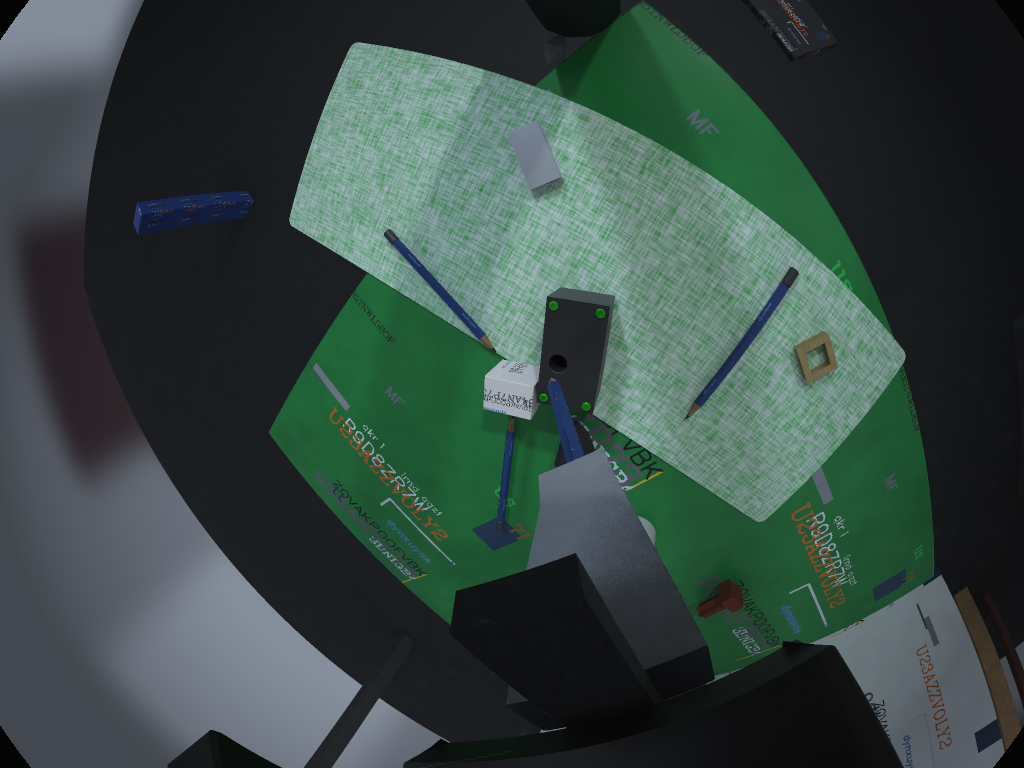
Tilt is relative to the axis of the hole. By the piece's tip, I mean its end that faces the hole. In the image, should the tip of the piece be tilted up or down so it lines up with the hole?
up
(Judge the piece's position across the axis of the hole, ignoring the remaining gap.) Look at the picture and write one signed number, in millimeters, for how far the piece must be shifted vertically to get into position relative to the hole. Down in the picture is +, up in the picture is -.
-1.8 mm
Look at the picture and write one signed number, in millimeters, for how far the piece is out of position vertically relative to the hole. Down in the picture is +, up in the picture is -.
+1.8 mm
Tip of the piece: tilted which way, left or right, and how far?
19° to the left
